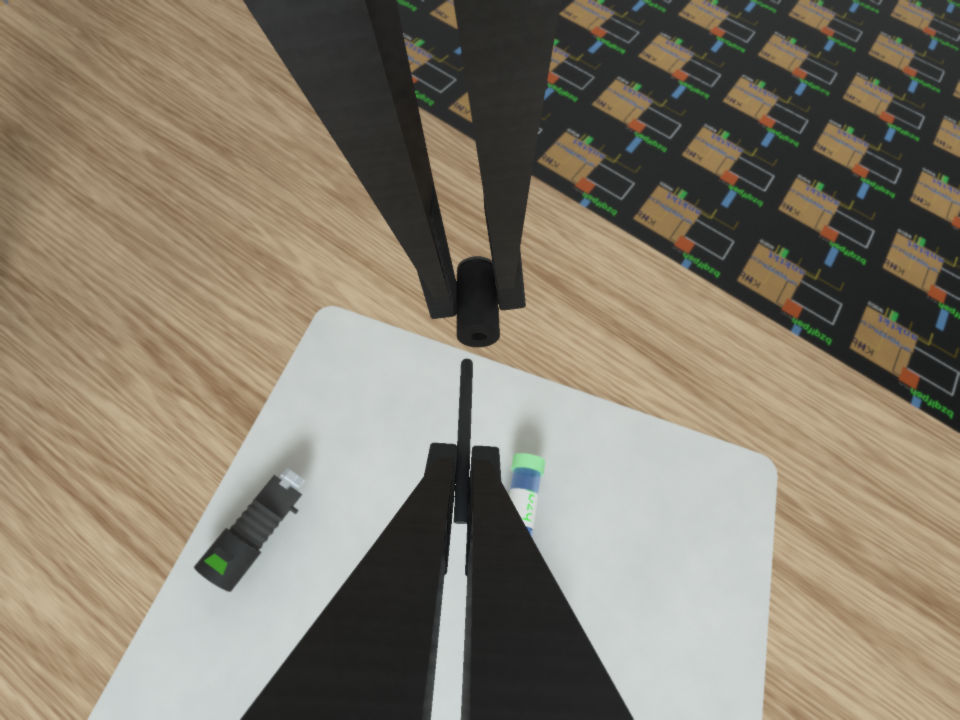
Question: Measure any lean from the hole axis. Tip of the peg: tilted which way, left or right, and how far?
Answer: 3° to the right
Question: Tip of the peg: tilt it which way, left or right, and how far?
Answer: 3° to the left
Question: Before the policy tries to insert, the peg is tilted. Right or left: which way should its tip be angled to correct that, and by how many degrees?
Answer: Left, 3 degrees
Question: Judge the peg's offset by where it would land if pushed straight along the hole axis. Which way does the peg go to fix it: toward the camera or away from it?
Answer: Toward the camera, 13.6 mm.
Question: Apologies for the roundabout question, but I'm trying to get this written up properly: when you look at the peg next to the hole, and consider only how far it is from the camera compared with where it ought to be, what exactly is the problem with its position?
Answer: It's too far from the camera
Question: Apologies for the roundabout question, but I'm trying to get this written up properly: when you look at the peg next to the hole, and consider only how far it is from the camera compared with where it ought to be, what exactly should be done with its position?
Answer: Move it closer to the camera
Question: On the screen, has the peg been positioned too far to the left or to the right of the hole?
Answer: It has been positioned too far to the left.
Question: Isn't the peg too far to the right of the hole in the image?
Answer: No
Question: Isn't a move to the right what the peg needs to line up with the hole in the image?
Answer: Yes
